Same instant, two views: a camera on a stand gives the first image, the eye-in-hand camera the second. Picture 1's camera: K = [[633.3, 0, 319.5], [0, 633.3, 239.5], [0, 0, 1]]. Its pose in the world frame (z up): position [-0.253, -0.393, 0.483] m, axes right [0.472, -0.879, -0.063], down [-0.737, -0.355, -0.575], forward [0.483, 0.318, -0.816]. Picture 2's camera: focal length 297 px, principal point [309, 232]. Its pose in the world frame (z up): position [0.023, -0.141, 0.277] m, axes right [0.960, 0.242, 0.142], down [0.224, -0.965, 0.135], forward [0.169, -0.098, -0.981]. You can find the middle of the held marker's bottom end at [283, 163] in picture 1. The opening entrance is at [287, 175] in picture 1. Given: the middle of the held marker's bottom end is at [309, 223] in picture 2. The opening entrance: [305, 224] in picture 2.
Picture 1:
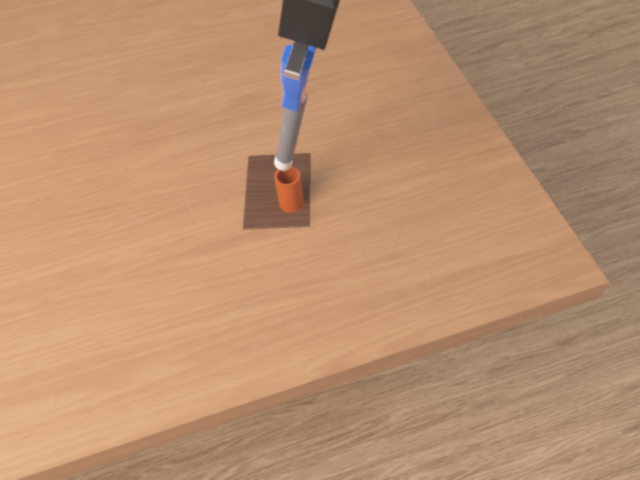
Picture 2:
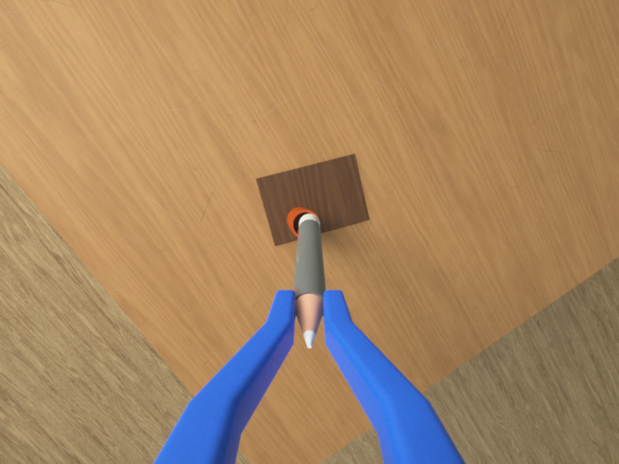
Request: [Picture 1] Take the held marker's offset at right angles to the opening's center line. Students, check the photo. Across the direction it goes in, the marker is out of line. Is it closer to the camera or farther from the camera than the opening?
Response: Farther
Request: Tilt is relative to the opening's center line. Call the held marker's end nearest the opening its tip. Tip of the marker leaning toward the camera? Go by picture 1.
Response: No
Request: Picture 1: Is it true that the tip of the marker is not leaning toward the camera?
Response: Yes
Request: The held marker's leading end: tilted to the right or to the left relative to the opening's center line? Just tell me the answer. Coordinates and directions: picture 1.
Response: left
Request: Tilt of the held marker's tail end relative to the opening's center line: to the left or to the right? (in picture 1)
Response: right
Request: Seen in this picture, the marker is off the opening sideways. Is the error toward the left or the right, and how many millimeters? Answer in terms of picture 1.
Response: Toward the left, 2.0 mm
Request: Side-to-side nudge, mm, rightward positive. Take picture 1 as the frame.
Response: 2.0 mm
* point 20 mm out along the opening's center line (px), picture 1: [284, 161]
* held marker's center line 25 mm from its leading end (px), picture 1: [286, 148]
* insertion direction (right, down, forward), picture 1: [0.06, 0.58, 0.82]
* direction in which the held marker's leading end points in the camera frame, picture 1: [-0.16, 0.40, 0.90]
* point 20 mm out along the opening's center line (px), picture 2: [308, 227]
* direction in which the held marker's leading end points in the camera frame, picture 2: [0.00, -0.39, 0.92]
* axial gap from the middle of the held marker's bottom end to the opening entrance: 15.0 mm
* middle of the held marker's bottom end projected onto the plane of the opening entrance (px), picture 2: [306, 221]
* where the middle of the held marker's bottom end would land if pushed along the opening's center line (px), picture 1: [284, 174]
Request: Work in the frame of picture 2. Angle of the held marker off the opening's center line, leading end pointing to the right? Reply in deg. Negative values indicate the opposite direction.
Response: 8
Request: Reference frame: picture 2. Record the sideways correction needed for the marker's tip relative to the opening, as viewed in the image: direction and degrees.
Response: Left, 8°
